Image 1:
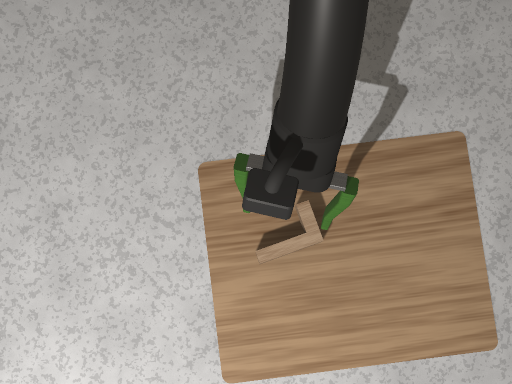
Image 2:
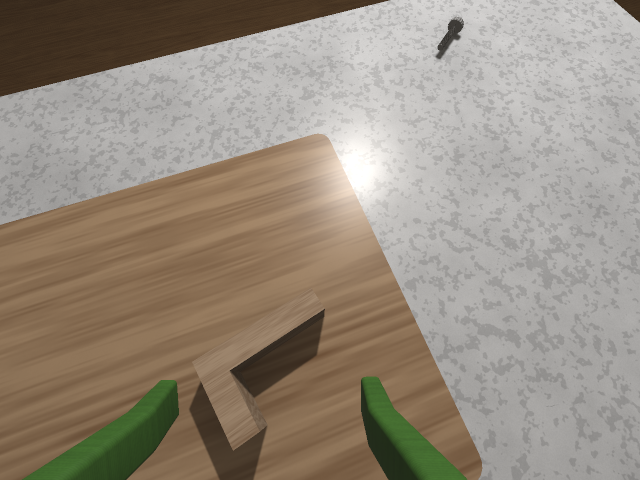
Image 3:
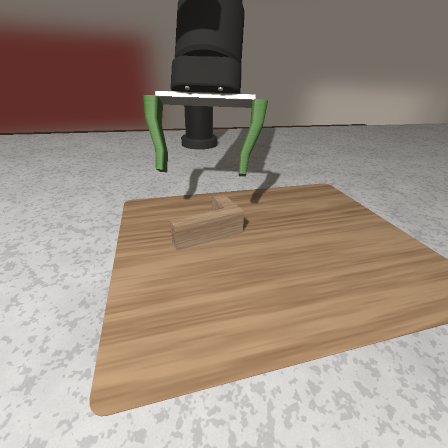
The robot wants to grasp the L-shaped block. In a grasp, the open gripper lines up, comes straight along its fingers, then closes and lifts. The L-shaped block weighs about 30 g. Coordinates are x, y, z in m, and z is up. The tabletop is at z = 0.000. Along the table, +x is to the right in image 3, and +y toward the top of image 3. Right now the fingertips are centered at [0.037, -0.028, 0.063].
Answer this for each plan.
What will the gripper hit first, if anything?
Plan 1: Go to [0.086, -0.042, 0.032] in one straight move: Nothing
